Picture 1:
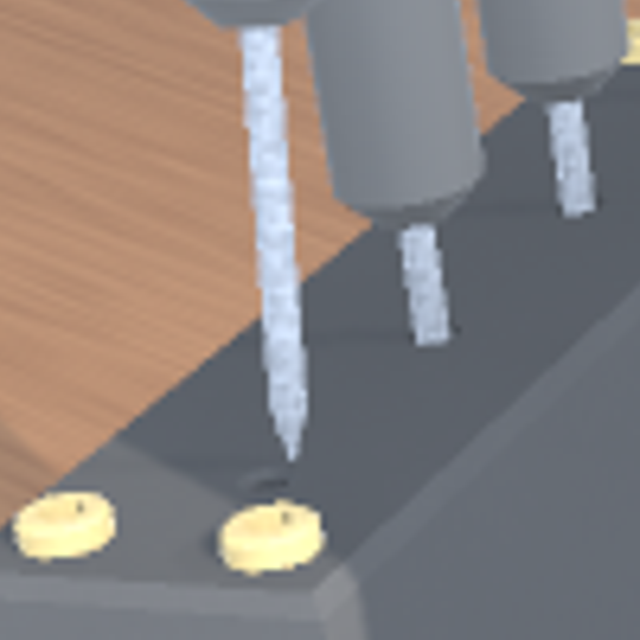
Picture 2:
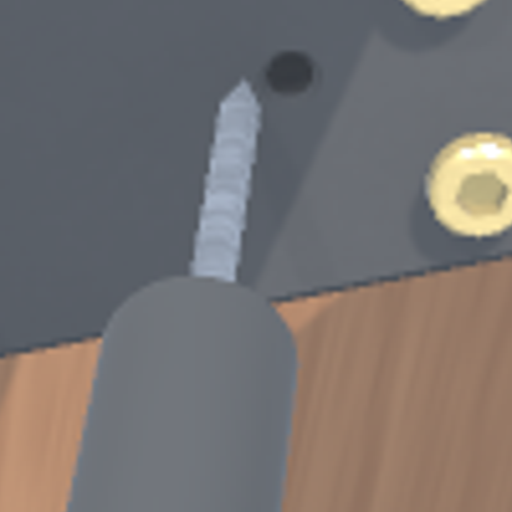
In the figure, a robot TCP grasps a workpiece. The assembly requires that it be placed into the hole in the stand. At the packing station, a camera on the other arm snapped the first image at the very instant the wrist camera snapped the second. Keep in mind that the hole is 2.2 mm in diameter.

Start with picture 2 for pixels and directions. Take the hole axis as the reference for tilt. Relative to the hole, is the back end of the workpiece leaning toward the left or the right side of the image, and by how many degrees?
Toward the left side, 7 degrees

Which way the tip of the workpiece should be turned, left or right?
It should be turned to the left.

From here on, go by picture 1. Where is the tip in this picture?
(292, 459)

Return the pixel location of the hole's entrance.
(266, 479)

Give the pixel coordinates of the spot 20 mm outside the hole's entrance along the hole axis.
(201, 116)

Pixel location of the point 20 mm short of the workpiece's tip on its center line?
(263, 84)

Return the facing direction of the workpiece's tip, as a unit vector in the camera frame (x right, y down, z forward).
[0.08, 0.93, 0.35]

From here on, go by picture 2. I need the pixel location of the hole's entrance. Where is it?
(290, 79)

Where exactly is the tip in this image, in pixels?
(244, 82)

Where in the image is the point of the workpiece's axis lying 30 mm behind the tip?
(188, 423)

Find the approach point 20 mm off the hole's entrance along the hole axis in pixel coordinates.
(319, 296)

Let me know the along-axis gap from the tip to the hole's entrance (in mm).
0.2 mm

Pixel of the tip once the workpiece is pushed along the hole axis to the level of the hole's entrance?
(244, 80)

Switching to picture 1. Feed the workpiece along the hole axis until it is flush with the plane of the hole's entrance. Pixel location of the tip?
(293, 462)
